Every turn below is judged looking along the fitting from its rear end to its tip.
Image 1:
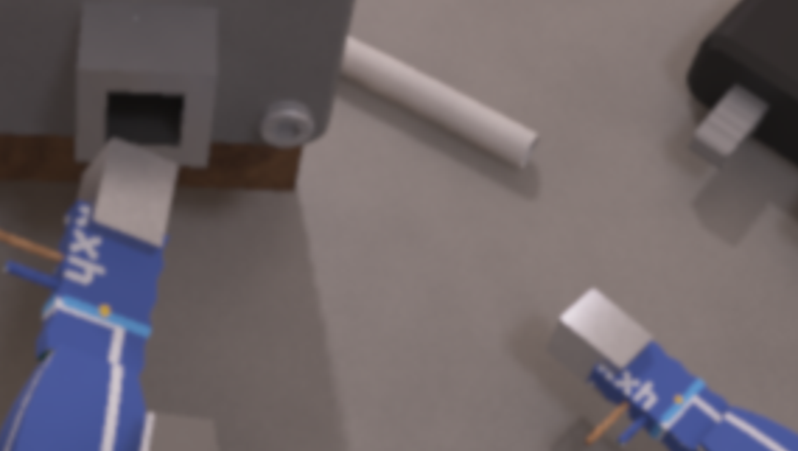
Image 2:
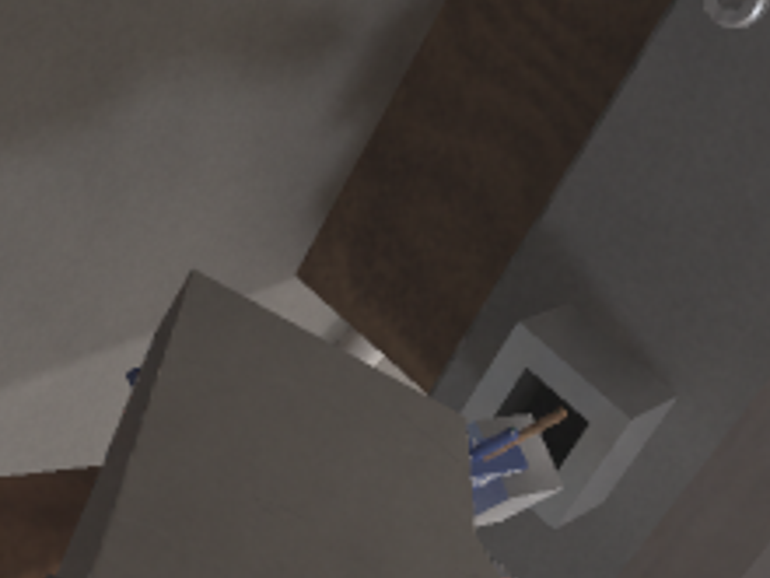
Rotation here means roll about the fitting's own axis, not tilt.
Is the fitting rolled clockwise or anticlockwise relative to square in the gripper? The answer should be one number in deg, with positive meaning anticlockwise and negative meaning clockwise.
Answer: -23
